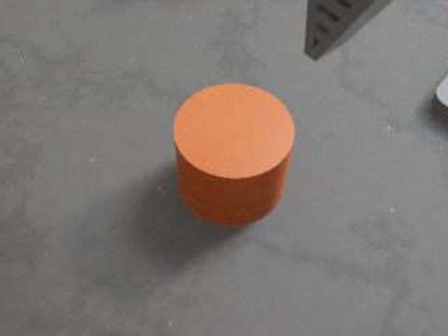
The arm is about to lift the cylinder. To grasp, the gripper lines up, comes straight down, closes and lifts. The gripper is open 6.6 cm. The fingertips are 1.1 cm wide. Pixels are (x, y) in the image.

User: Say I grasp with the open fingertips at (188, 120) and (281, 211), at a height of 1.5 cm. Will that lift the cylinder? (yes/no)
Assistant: yes
